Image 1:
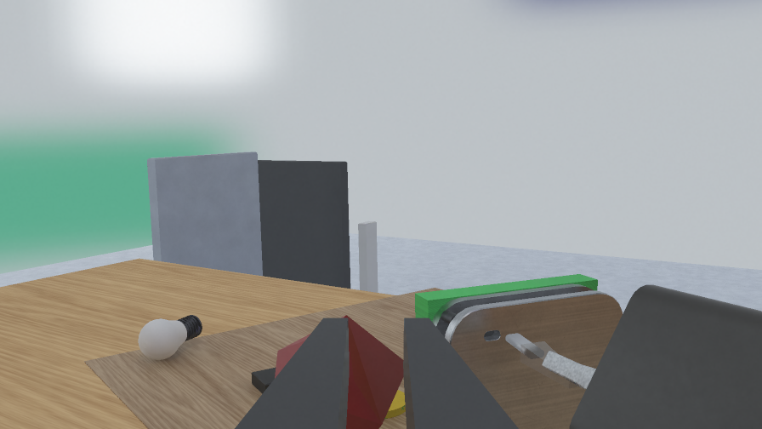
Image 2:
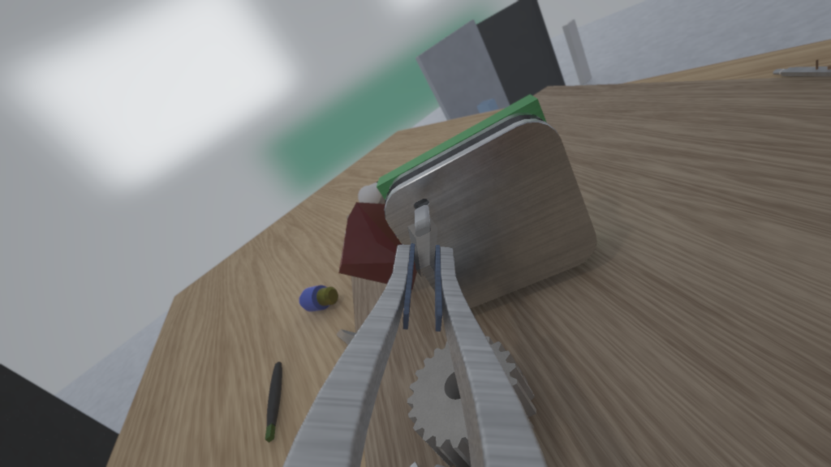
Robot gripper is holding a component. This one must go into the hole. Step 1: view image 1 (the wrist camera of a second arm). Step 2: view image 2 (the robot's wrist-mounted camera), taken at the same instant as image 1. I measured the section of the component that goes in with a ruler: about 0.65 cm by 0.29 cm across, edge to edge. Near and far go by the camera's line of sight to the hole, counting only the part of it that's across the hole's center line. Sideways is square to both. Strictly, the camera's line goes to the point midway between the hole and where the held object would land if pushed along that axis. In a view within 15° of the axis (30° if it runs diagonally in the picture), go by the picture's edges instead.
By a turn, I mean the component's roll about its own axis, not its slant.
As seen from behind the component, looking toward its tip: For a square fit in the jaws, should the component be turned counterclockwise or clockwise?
Clockwise
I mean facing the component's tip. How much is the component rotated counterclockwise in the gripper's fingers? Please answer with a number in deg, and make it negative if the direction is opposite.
-32
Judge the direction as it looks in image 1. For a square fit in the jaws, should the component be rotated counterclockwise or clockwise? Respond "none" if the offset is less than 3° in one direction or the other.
Clockwise
